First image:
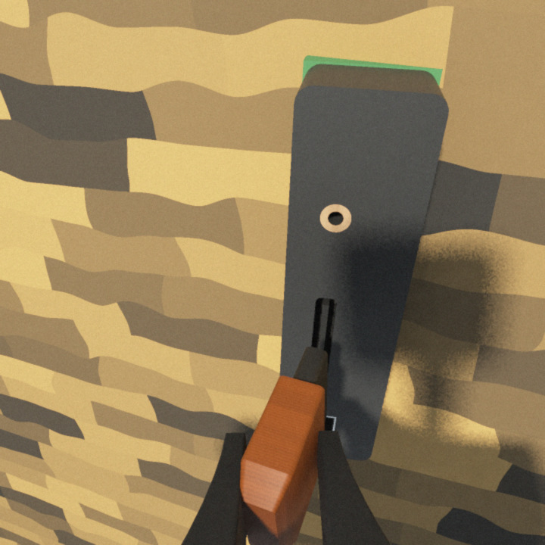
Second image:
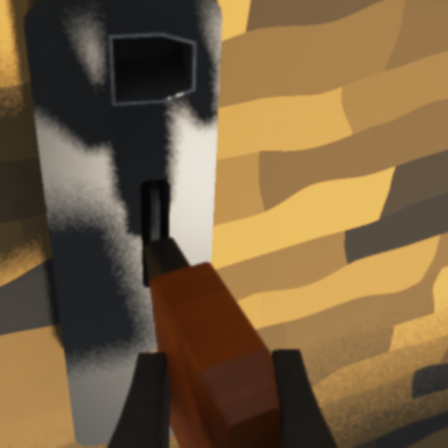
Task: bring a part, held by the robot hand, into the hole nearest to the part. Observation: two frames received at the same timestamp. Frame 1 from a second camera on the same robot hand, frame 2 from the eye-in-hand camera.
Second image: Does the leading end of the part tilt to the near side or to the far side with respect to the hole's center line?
Far side
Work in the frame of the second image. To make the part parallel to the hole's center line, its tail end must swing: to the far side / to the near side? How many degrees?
Far side, 7°
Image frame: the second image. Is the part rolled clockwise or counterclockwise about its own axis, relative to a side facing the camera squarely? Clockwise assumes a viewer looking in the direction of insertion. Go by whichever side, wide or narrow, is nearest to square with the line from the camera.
Clockwise
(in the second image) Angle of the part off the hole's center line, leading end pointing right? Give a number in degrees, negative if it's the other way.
-13
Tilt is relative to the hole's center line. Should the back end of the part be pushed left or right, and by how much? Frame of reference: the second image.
Left, 13°
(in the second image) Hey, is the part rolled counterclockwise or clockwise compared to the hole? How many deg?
Counterclockwise, 3°
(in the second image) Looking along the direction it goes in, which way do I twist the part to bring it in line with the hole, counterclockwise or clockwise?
Twist it 3° clockwise.
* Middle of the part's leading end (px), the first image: (316, 384)
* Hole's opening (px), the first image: (322, 339)
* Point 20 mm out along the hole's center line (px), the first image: (316, 387)
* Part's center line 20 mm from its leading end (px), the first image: (292, 448)
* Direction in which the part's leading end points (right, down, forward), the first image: [0.36, -0.63, 0.69]
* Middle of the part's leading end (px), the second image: (166, 303)
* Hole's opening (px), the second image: (155, 236)
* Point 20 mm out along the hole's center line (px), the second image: (167, 308)
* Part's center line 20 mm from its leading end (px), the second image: (204, 375)
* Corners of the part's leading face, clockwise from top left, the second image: (143, 242), (174, 233), (186, 357), (159, 367)
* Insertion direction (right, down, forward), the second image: [-0.17, -0.56, 0.81]
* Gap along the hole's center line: 19 mm
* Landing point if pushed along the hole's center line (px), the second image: (155, 236)
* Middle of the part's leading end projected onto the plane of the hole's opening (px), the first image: (322, 339)
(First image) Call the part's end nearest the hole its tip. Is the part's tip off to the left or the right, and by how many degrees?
The right, 12°
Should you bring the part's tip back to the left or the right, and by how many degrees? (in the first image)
The left, 12°
